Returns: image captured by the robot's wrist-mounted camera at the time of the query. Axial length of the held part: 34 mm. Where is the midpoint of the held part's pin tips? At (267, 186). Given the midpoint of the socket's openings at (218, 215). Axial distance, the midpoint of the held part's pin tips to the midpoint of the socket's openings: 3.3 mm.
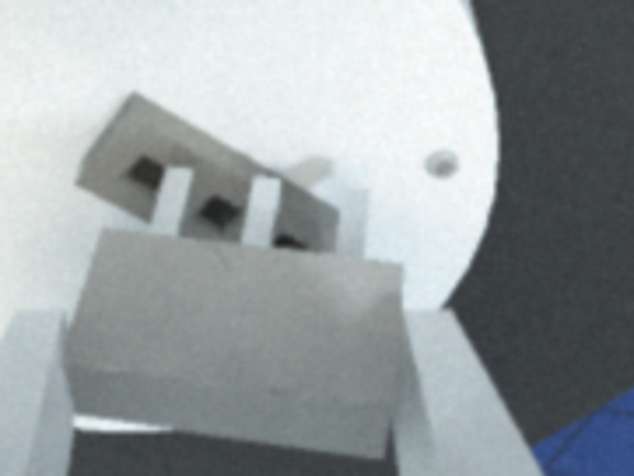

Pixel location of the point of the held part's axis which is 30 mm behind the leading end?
(231, 379)

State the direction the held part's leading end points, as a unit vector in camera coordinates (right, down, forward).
[0.16, -0.77, 0.61]

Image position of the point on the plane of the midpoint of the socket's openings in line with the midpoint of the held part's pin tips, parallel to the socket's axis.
(268, 170)

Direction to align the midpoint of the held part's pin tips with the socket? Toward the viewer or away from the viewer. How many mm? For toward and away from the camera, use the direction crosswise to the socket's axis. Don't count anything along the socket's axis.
away, 9.0 mm

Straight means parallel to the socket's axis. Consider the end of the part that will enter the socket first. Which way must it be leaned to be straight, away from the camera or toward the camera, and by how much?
Away from the camera, 9°

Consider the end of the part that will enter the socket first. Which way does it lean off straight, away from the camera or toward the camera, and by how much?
Toward the camera, 9°

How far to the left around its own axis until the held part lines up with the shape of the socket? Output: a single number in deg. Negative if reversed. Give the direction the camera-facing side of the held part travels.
-35

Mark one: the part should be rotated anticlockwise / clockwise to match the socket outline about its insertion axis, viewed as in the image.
clockwise

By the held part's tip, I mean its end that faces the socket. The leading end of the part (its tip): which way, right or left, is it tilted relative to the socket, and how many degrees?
Right, 5°

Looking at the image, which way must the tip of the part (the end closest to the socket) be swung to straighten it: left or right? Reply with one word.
left

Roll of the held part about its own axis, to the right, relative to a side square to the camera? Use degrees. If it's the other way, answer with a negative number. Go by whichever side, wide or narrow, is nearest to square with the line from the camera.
-6

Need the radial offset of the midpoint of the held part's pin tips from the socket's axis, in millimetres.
11.1 mm
